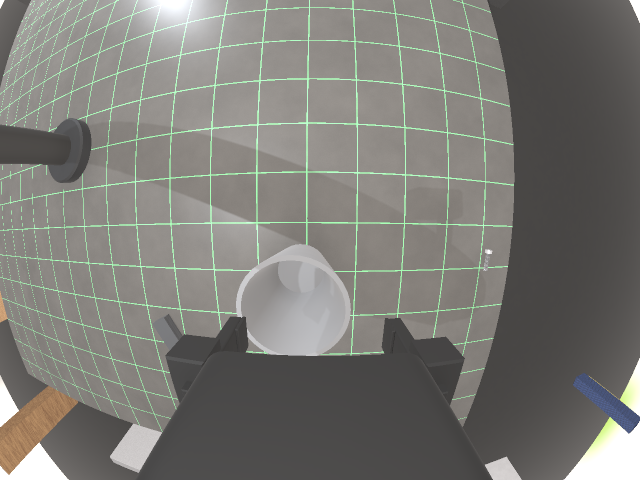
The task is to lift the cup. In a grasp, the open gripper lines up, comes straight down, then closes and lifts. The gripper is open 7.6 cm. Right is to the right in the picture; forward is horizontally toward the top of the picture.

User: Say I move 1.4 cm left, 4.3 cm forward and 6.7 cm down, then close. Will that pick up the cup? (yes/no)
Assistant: no

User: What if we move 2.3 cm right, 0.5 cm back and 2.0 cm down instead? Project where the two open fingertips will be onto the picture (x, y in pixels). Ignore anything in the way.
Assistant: [292, 324] and [410, 322]
